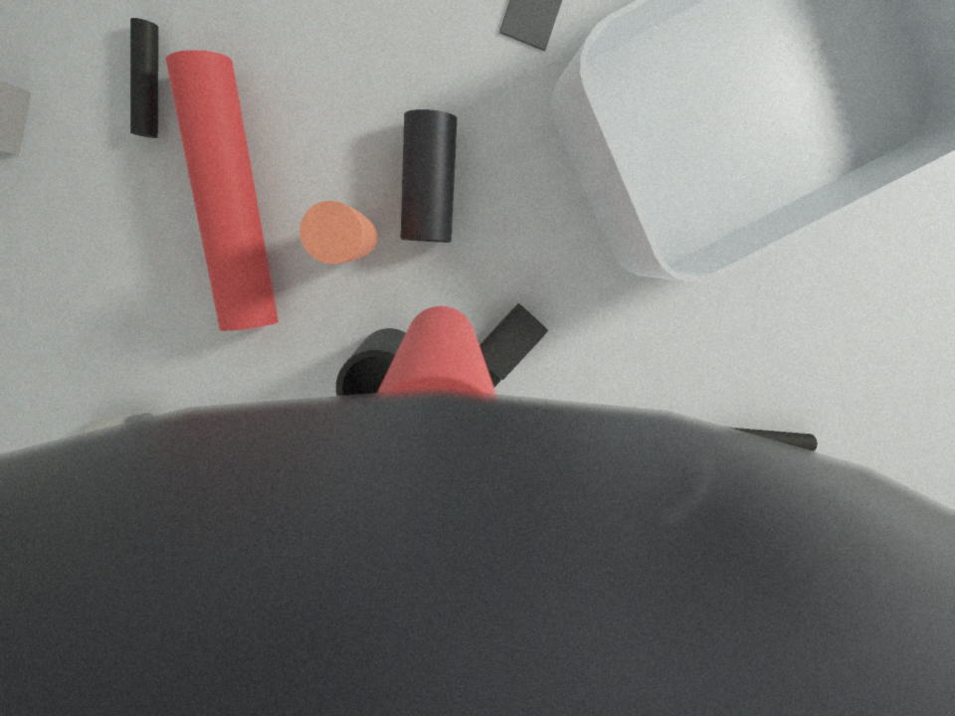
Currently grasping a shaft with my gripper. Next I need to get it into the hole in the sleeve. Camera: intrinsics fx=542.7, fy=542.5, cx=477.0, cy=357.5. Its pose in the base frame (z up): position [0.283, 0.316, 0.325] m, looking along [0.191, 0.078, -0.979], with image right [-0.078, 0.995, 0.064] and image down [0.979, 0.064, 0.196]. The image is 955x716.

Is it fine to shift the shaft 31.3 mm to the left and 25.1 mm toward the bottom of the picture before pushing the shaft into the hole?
Yes. It's already straight, so go ahead.
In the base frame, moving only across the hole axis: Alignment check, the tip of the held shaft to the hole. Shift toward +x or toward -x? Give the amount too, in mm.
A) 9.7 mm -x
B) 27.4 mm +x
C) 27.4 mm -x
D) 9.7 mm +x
B
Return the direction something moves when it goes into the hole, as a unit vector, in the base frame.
[0.00, 0.00, -1.00]
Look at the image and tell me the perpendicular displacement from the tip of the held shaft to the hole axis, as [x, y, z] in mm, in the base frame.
[27.4, -29.3, 0.0]
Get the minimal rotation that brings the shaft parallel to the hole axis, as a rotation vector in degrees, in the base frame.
[0, 0, 0]
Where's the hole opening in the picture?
[375, 389]
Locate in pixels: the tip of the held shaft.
[440, 340]
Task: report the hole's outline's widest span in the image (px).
67 px
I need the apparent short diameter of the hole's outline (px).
63 px
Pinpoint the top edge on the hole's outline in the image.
[374, 356]
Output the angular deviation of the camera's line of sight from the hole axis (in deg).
16°
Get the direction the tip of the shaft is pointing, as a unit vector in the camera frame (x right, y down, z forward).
[-0.06, -0.20, 0.98]
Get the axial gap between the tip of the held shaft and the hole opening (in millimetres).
11.1 mm
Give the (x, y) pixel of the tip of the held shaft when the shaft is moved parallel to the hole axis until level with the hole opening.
[441, 336]
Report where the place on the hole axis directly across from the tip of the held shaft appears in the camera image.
[372, 395]
